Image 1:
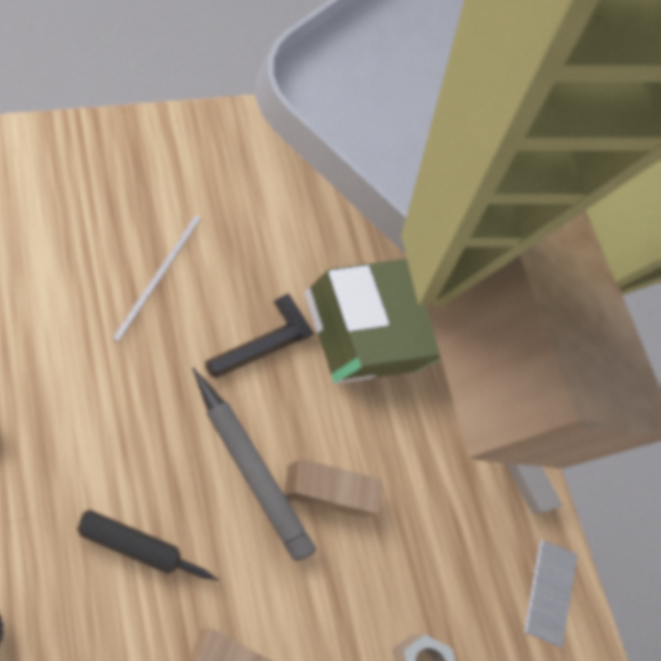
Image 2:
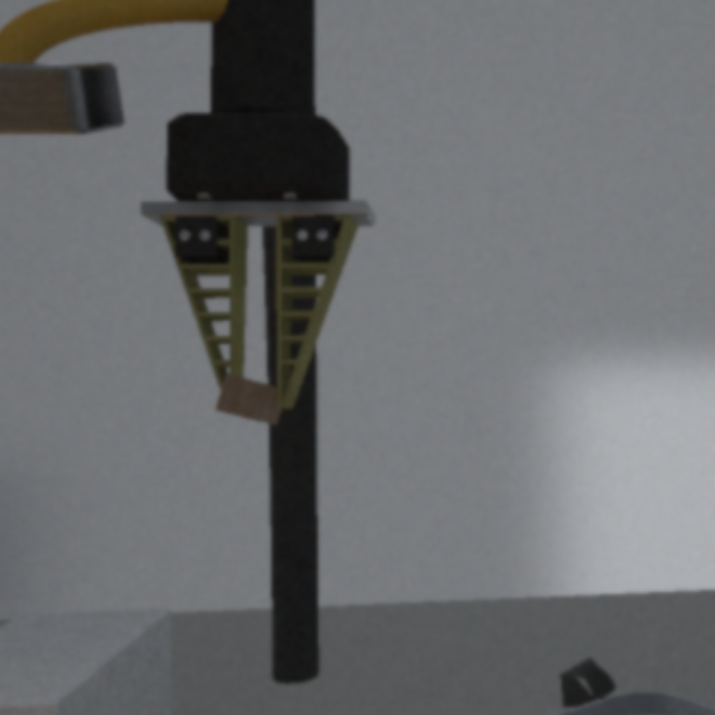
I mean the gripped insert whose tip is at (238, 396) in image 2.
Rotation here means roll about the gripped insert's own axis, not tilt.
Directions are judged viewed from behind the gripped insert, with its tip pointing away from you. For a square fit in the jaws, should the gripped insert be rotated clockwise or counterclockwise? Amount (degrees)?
Clockwise, 15.7°
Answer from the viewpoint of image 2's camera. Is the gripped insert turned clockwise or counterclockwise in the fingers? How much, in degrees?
Clockwise, 15.7°
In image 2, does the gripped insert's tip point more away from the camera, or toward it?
Toward
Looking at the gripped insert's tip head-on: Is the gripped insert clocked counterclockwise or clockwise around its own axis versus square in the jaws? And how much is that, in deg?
Clockwise, 15.7°
